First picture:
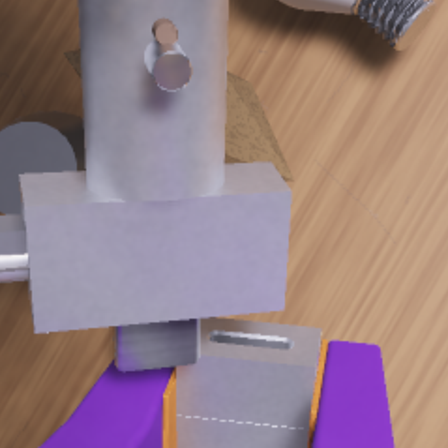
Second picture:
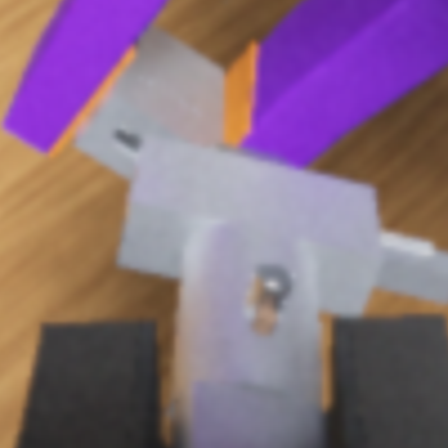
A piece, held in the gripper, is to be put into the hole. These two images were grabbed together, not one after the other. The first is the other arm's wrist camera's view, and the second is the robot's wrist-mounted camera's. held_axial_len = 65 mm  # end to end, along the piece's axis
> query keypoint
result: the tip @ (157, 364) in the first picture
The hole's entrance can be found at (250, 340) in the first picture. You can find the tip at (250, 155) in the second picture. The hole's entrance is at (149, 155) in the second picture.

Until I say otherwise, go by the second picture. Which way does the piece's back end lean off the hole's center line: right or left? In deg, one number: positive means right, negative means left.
-1

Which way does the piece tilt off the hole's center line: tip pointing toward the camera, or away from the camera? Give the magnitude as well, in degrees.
2° toward

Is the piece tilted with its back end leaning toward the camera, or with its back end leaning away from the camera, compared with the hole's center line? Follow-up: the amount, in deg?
2° away

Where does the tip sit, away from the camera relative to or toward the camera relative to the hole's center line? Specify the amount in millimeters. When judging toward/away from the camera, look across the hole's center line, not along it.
0.5 mm toward

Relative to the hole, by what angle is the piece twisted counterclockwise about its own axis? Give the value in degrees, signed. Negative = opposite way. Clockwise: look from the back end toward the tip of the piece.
22

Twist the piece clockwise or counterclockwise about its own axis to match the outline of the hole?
clockwise
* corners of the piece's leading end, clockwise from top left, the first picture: (117, 365), (194, 357), (197, 364), (119, 372)
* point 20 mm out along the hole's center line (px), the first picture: (257, 158)
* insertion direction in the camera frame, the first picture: [-0.07, 0.83, 0.55]
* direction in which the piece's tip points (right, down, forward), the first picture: [-0.07, 0.85, 0.52]
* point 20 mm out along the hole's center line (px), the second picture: (137, 262)
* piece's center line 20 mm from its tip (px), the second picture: (249, 268)
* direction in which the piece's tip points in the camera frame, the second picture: [0.08, -0.61, 0.79]
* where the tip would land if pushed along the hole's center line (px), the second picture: (250, 154)
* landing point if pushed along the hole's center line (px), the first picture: (157, 366)
